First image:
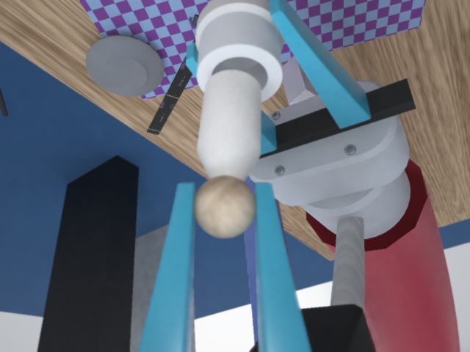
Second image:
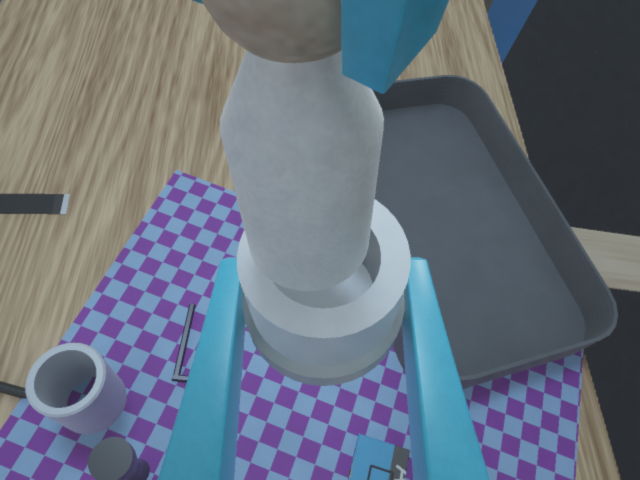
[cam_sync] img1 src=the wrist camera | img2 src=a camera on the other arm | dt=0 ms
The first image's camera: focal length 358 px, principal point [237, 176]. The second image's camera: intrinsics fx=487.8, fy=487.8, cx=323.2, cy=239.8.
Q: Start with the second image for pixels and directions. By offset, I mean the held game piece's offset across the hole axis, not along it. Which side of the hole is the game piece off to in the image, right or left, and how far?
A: Left, 2.2 mm

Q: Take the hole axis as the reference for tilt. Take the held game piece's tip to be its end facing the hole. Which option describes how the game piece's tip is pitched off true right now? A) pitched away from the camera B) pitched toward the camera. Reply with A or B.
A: B

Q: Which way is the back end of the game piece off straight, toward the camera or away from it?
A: Away from the camera, by 3.2°.

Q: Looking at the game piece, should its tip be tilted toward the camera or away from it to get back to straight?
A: away
